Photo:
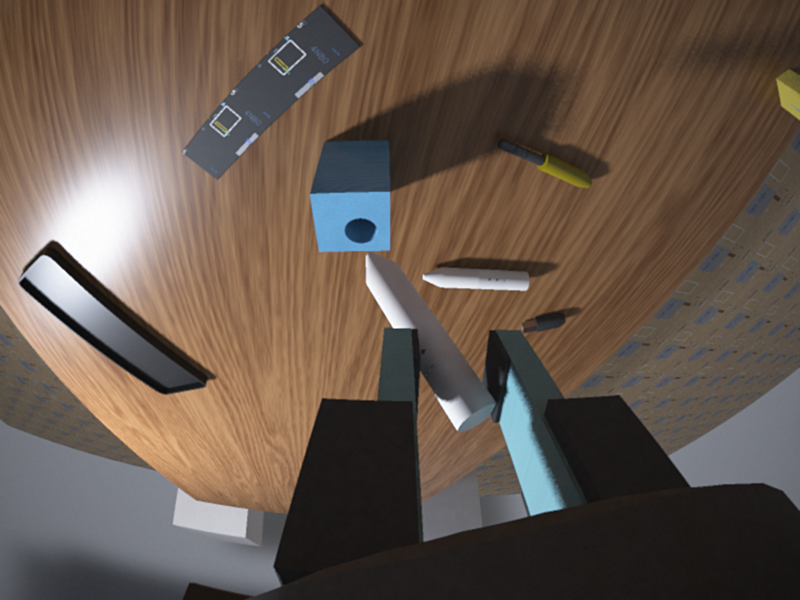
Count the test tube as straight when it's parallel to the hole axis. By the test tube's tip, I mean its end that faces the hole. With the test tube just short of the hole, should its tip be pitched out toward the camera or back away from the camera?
Out toward the camera

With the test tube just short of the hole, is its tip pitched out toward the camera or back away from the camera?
Back away from the camera

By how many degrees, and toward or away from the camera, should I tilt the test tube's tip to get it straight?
3 degrees, toward the camera.

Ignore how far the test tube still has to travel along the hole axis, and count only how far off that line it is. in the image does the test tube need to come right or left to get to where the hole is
left

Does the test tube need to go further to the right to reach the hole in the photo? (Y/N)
N

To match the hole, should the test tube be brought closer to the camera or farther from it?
Farther

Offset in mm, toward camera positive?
12 mm

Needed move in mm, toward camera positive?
-12 mm

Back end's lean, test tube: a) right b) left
a
